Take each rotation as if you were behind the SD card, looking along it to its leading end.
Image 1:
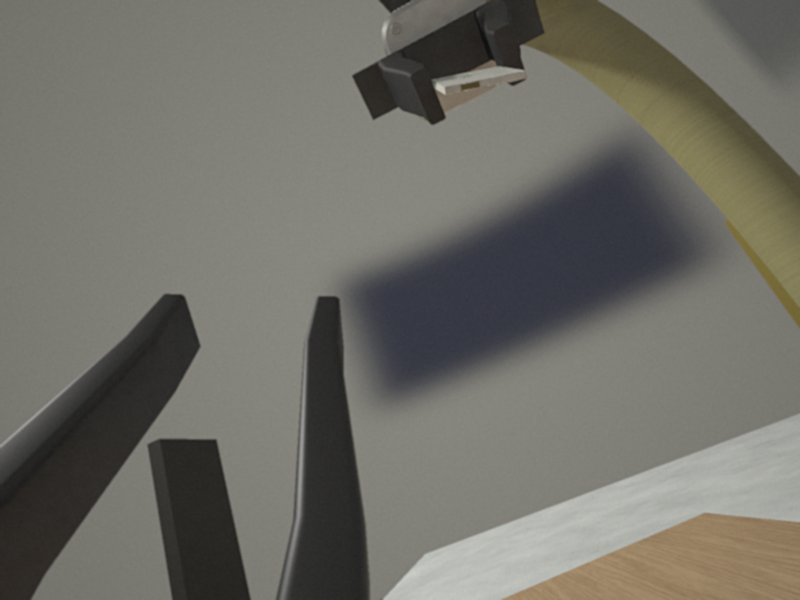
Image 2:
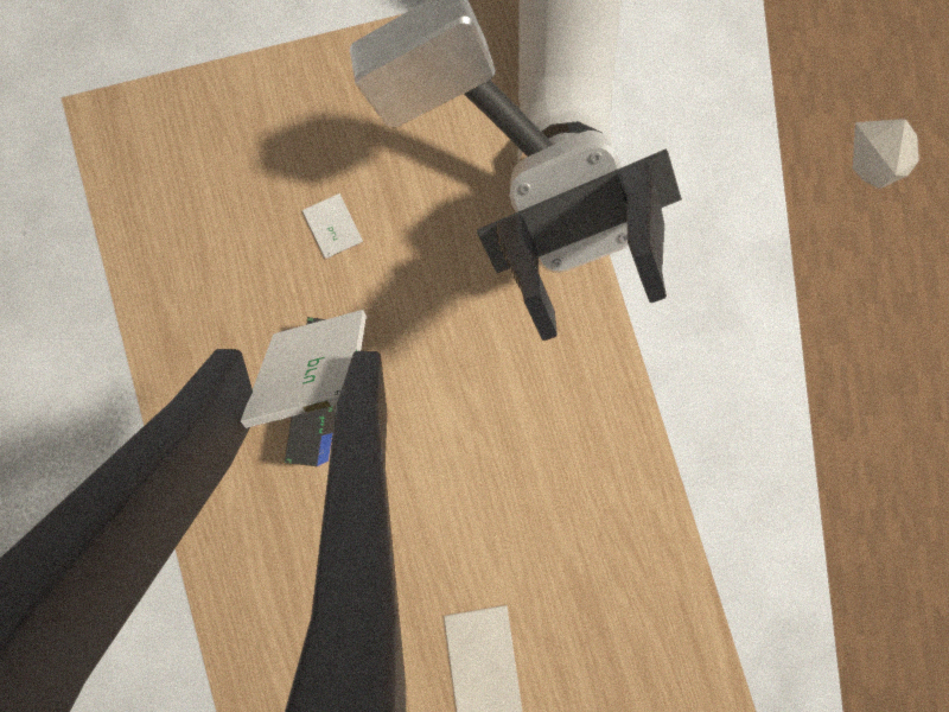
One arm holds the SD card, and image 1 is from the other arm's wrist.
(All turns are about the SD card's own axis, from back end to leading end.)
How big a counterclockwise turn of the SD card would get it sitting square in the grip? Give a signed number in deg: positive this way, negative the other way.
-15.4

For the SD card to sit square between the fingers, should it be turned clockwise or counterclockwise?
Clockwise
